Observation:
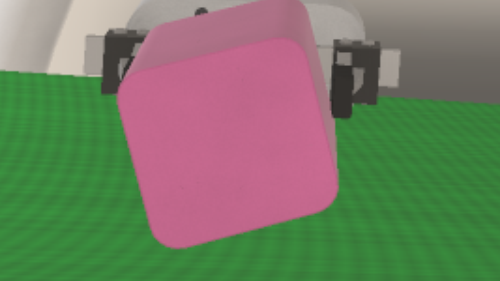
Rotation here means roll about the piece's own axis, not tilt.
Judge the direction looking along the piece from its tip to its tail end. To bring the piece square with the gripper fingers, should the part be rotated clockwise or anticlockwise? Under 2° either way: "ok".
clockwise
